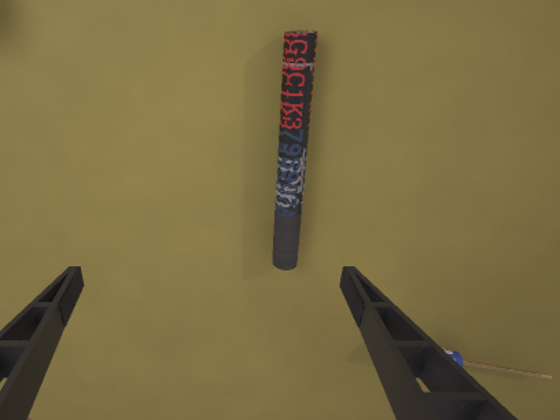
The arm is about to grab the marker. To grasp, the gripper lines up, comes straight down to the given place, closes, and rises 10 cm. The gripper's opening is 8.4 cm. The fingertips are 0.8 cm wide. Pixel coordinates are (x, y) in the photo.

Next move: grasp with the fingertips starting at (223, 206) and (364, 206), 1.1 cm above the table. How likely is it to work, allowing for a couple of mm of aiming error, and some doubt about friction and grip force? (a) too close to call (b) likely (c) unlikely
a
